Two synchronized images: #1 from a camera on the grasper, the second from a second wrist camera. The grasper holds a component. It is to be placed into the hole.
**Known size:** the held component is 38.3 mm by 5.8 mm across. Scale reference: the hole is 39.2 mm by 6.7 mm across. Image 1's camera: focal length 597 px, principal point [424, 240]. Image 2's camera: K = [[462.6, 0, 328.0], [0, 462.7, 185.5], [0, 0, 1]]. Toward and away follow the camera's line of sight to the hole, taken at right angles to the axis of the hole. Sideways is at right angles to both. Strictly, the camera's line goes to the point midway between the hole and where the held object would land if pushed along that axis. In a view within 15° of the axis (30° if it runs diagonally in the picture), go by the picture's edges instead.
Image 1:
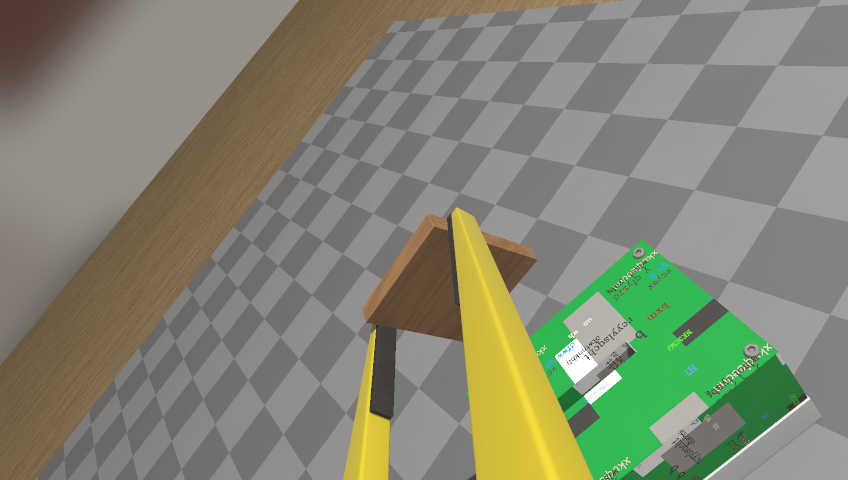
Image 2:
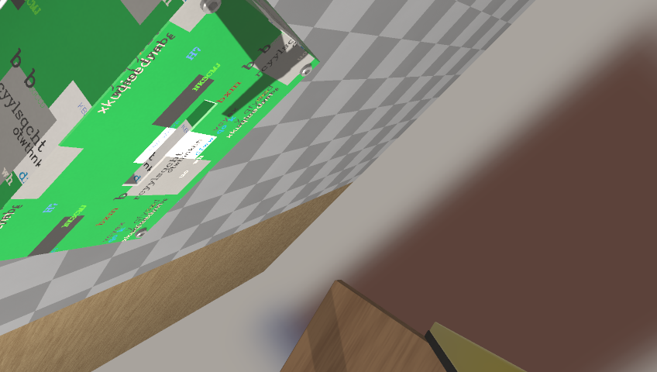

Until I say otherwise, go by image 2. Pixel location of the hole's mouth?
[169, 145]

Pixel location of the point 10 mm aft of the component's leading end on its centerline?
[331, 360]

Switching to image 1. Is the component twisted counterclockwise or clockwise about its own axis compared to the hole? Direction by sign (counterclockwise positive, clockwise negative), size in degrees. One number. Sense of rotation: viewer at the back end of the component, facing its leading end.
-8

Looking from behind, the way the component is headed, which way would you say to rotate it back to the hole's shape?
Counterclockwise.

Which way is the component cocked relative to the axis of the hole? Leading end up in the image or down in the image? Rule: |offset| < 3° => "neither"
up

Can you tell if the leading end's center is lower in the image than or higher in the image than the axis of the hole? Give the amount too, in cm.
0.1 cm lower

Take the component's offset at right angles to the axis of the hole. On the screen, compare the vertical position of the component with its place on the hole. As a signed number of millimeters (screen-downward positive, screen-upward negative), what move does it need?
-1 mm

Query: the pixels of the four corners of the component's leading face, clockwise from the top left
[530, 247], [538, 259], [468, 342], [462, 329]

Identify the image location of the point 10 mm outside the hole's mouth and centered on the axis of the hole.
[580, 367]

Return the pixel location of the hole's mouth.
[592, 378]

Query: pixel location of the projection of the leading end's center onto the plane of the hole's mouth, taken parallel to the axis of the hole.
[600, 388]

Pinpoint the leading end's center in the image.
[498, 296]

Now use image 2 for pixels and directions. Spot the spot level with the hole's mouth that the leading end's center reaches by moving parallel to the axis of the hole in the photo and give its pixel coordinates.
[157, 143]

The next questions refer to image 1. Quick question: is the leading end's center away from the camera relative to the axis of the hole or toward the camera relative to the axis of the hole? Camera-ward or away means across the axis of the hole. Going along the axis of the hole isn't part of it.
toward

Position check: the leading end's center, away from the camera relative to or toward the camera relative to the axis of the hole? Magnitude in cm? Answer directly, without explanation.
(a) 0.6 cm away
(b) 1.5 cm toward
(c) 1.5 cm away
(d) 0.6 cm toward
d

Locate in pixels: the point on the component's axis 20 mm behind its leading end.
[449, 284]

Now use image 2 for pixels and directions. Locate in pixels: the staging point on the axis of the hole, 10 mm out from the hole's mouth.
[187, 168]

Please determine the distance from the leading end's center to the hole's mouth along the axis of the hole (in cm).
7.3

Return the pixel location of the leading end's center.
[302, 338]

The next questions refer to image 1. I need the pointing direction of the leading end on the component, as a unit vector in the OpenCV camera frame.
[0.81, 0.24, 0.54]

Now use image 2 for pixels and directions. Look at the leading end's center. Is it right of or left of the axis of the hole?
left

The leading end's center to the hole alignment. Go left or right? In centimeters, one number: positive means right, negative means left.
0.3
